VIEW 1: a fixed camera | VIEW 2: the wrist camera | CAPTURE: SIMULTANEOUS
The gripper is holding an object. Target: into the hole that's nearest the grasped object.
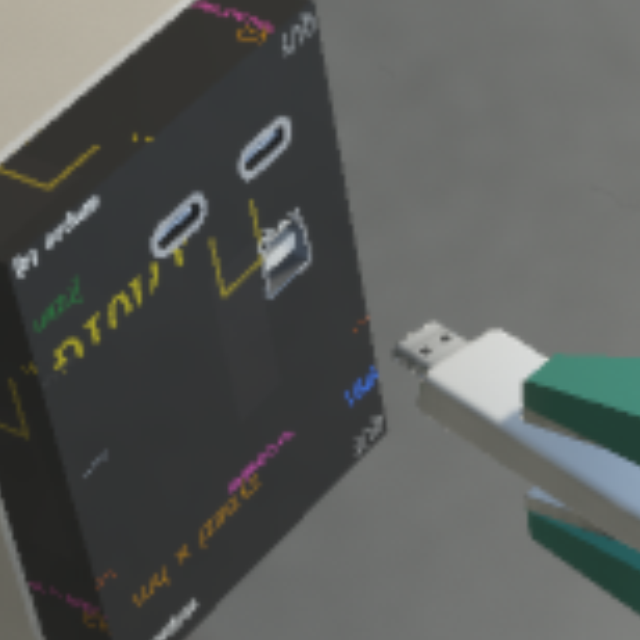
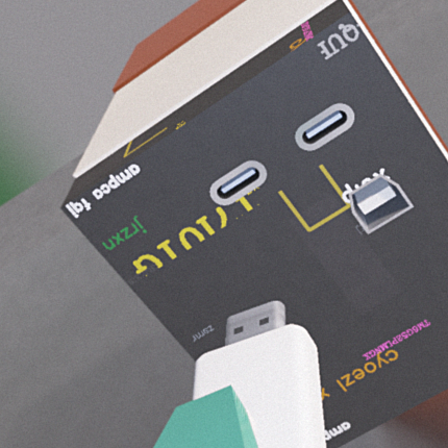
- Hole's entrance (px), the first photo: [178, 225]
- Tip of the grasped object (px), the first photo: [413, 339]
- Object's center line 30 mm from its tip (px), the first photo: [605, 463]
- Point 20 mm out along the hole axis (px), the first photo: [309, 274]
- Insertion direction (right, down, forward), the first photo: [-0.86, -0.36, 0.35]
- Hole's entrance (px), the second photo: [238, 183]
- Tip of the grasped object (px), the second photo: [255, 313]
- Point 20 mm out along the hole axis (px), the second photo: [236, 237]
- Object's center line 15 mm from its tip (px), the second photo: [255, 406]
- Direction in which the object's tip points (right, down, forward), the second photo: [0.00, -0.55, 0.84]
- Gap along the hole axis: 34.7 mm
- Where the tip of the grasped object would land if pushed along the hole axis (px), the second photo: [253, 201]
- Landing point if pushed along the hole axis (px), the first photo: [185, 253]
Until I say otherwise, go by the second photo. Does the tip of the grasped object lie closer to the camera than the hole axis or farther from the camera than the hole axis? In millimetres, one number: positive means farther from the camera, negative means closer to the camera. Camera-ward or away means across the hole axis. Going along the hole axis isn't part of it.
3.5
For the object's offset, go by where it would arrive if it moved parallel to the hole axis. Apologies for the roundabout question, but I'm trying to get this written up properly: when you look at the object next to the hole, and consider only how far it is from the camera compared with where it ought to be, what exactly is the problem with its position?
It's too far from the camera
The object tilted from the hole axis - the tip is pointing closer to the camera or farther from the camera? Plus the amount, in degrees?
Closer, 11°
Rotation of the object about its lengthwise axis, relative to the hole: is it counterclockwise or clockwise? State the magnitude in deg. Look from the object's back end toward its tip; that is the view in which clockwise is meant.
Clockwise, 9°
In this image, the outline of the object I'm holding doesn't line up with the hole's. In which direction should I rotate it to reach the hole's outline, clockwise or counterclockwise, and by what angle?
Counterclockwise, 9°.
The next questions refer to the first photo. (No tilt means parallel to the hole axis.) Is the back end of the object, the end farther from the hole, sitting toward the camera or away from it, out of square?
Away from it
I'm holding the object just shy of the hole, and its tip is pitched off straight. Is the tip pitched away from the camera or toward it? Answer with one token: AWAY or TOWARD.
TOWARD
